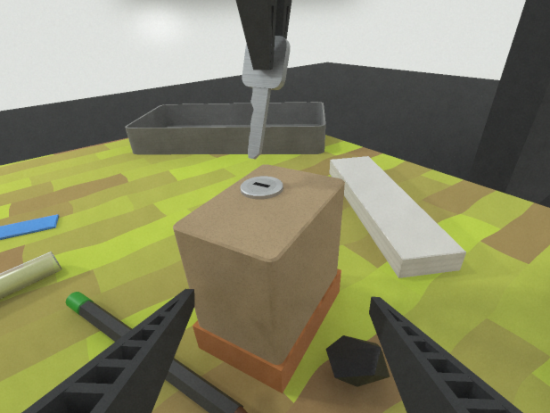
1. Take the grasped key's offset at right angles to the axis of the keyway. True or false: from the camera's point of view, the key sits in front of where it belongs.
False
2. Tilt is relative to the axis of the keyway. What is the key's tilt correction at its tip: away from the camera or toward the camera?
The tip needs 18° away from the camera.
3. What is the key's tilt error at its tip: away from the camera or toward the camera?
The tip is off by 18° toward the camera.
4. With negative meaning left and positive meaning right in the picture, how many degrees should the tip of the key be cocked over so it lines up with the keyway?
13°
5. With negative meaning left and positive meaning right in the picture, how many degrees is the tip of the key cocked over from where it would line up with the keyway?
-13°
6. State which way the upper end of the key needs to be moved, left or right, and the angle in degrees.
Left, 13 degrees
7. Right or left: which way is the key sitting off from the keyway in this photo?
left
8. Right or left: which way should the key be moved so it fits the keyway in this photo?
right
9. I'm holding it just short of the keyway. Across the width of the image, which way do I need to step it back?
To the right.
